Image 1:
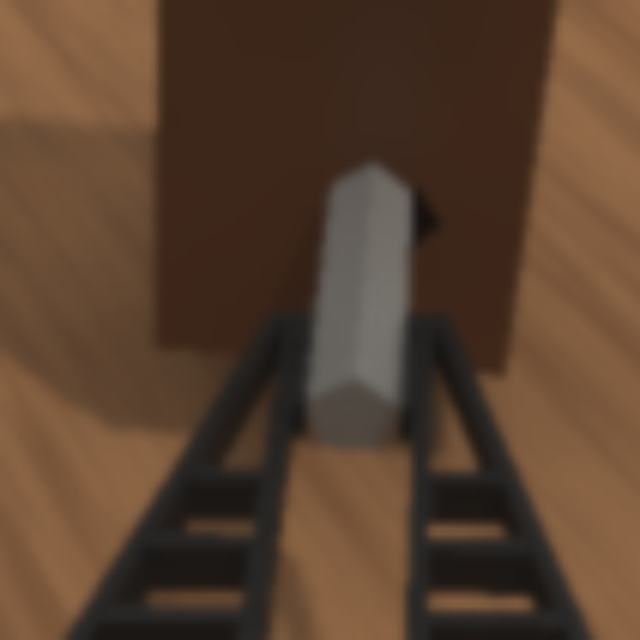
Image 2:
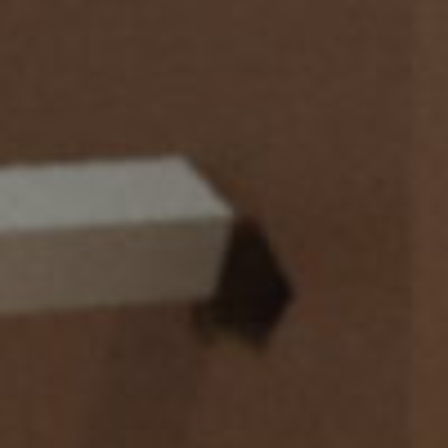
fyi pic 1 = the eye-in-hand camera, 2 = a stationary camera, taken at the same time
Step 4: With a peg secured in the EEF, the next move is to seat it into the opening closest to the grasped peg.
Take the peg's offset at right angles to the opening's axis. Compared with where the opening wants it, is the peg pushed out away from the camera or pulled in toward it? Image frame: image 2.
Pushed out
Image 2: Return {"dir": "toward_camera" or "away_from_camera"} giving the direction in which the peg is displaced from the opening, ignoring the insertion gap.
{"dir": "away_from_camera"}
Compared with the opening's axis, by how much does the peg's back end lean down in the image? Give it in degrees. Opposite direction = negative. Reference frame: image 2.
0
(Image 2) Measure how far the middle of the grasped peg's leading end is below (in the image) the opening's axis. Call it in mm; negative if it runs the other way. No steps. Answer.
-3.9
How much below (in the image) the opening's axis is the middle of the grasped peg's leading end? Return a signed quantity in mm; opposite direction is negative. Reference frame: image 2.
-3.9
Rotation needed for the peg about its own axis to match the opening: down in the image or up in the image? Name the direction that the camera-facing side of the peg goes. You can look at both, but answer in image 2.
Down
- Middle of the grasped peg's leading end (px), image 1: (370, 199)
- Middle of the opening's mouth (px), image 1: (398, 222)
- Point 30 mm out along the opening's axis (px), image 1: (389, 374)
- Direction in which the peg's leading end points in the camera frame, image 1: [-0.04, -0.55, 0.83]
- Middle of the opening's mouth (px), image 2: (234, 289)
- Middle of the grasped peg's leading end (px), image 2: (180, 233)
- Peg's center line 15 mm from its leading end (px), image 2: (13, 245)
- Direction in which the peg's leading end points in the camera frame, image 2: [0.71, -0.02, 0.70]
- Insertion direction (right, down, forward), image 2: [0.72, -0.03, 0.70]
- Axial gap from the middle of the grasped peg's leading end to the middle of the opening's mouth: 1.4 mm
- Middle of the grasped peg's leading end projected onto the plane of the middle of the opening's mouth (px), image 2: (196, 232)
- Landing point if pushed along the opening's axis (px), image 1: (371, 193)
